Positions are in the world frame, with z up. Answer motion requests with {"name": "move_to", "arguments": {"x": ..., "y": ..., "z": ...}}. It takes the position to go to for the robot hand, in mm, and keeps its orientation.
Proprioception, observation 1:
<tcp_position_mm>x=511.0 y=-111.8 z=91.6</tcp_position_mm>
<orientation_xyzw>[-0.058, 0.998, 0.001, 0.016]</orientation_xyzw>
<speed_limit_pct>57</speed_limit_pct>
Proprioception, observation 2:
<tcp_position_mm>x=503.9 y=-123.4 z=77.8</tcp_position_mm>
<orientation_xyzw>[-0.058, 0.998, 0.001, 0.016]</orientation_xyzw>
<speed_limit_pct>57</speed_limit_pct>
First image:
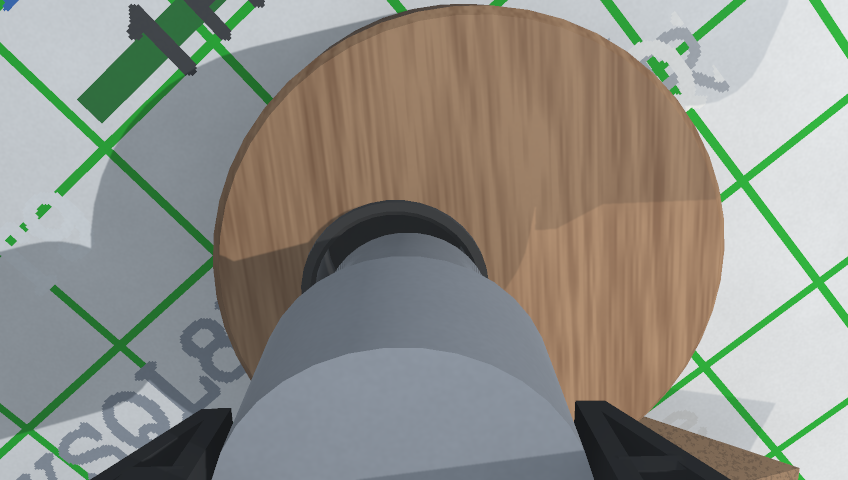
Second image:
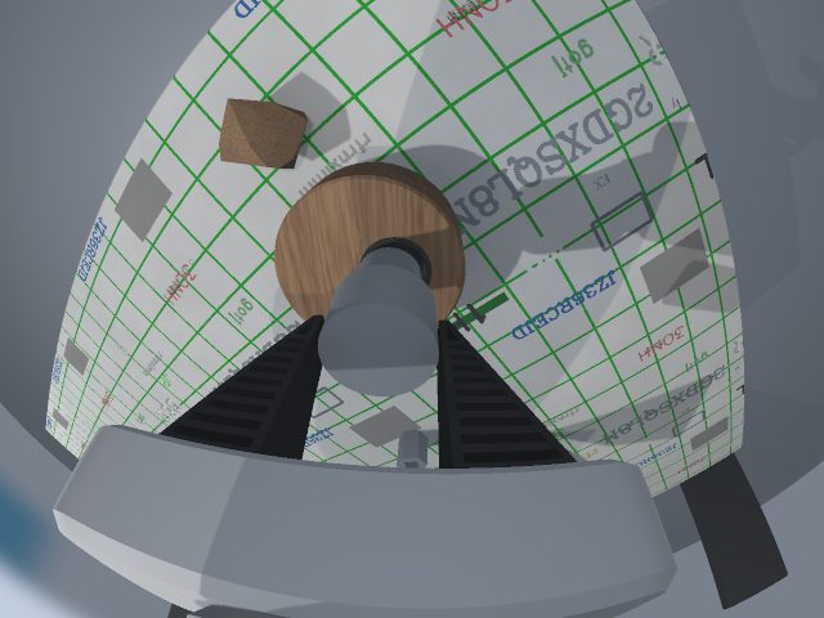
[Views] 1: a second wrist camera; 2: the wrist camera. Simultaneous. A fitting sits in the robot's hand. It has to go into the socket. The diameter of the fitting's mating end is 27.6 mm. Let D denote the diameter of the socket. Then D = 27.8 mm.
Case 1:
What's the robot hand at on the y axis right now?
-123.4
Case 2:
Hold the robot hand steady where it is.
{"name": "move_to", "arguments": {"x": 503.9, "y": -123.4, "z": 77.8}}
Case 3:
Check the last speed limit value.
57%
